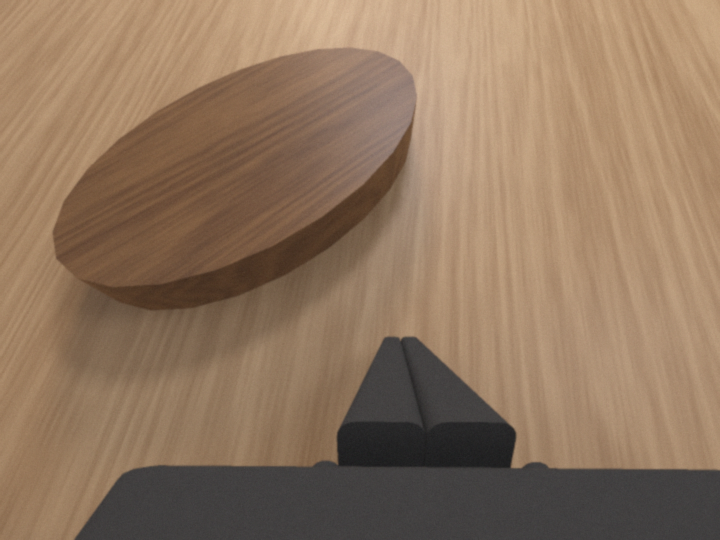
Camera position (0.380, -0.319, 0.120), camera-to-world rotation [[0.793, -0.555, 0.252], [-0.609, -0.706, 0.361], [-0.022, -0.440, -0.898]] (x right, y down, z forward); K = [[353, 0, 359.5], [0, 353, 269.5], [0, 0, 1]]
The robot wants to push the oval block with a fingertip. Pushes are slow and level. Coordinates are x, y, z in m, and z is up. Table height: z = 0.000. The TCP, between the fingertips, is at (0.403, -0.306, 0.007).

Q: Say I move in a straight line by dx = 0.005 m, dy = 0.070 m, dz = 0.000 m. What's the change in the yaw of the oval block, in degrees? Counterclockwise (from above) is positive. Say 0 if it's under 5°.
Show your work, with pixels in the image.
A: The push goes from (399, 356) to (294, 207).
In the image, it goes mostly up.
The center of mass is at (261, 165). Projected to the push's height, it's at (263, 171).
The push's line passes through the center of mass.
Pushing up, through the center of mass, slides it with almost no turn.
Answer: 0
